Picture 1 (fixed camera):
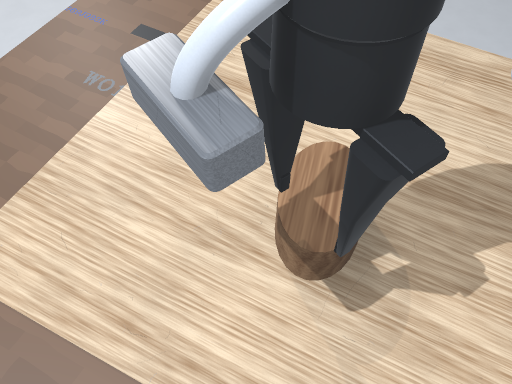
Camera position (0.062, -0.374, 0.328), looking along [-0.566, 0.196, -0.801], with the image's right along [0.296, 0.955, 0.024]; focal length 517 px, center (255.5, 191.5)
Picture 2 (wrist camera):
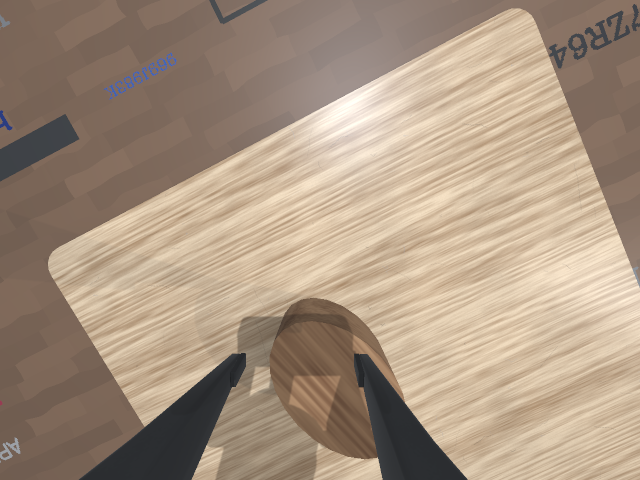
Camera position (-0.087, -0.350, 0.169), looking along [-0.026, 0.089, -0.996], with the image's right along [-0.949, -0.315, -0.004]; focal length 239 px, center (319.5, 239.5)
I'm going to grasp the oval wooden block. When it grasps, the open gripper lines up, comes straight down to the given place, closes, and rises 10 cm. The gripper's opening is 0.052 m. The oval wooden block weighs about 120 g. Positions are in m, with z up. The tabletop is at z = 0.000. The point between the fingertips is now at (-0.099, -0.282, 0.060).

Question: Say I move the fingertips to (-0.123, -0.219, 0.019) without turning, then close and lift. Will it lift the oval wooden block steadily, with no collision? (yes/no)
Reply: no
